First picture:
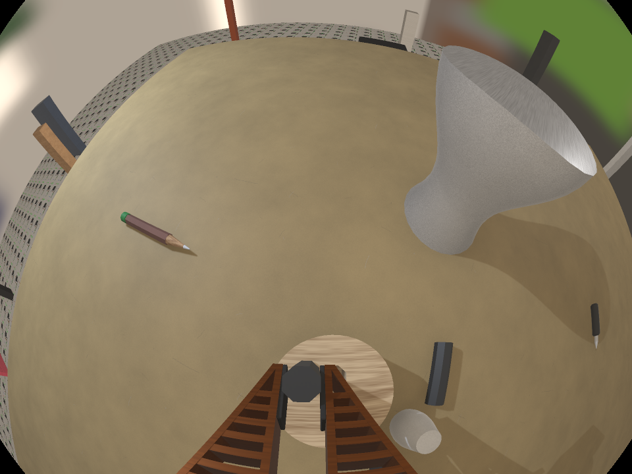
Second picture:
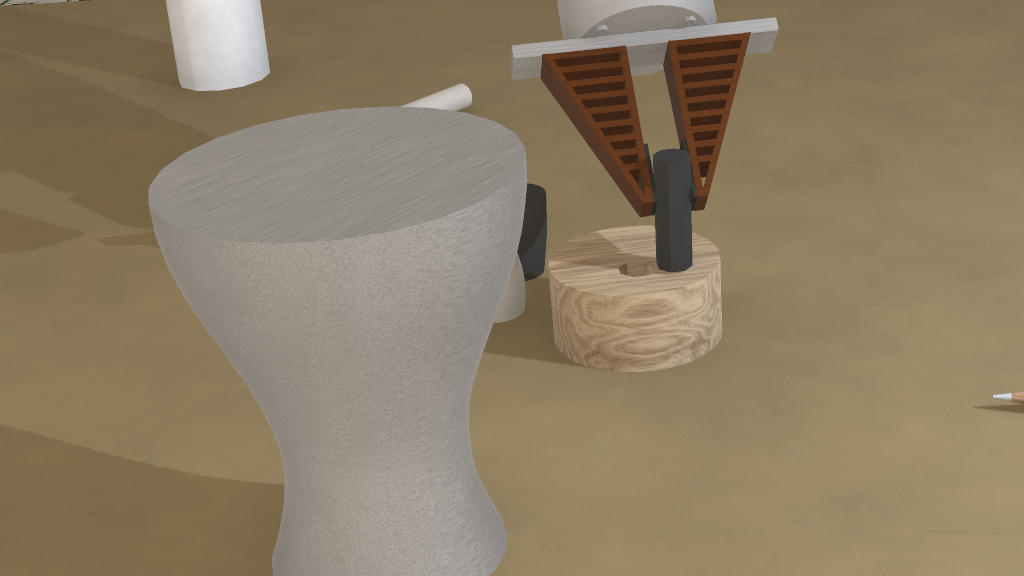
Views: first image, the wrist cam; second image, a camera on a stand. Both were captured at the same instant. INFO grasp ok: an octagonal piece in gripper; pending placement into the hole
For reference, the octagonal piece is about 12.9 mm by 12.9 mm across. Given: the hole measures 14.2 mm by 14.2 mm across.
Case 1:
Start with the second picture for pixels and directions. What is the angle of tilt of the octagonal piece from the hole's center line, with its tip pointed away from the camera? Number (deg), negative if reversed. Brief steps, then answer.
Tip at x=674, y=264
30 mm back along its center line: x=672, y=192
If it were straight, that would be at x=671, y=191
The difference has a component of 1.2 px toward the camera
At about 0.99 px/mm, that's 1.2 / 0.99 = 1.2 mm
Its back end leans asin(1.2 / 30) = 2° that way, so its tip points away from the camera
Final answer: 2

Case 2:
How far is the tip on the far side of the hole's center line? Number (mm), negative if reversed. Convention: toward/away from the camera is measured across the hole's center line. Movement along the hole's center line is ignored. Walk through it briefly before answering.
Tip at x=674, y=264, hole at x=637, y=268
Gap along the axis ≈ 1.6 mm
Pushed straight in, it lands at x=674, y=268
Its miss has a component of 1.2 px toward the camera
Scale that way ≈ 1.08 px/mm
Offset = 1.2 / 1.08 = 1.1 mm
Final answer: -1.1
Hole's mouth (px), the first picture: x=332, y=378
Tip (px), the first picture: x=306, y=372
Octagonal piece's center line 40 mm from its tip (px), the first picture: x=302, y=382
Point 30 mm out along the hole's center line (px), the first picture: x=338, y=389
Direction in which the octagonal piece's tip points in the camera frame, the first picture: [0.00, 0.47, 0.88]
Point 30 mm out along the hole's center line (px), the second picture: x=633, y=195
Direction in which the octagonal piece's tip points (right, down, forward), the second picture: [0.07, 0.89, 0.46]
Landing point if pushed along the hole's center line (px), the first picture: x=306, y=372
